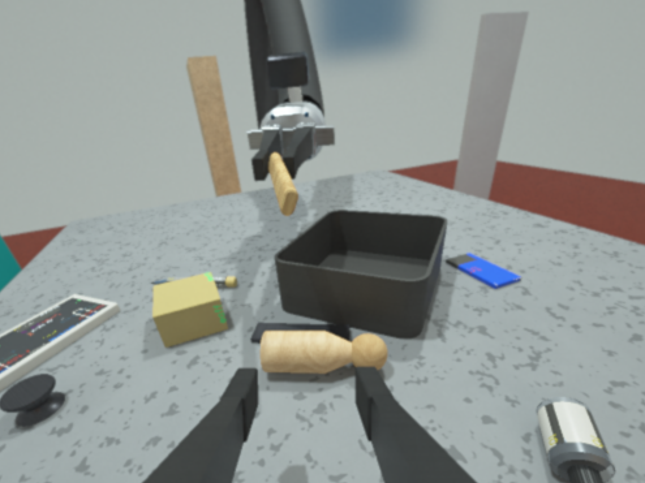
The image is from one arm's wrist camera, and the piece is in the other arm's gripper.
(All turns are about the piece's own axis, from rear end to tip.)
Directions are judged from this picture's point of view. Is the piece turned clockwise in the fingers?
Yes
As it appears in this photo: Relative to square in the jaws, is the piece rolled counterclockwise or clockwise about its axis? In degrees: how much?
22° clockwise
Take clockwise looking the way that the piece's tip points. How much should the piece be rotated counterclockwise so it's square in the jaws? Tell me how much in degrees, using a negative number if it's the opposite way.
-22
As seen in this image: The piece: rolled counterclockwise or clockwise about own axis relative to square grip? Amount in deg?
22° clockwise
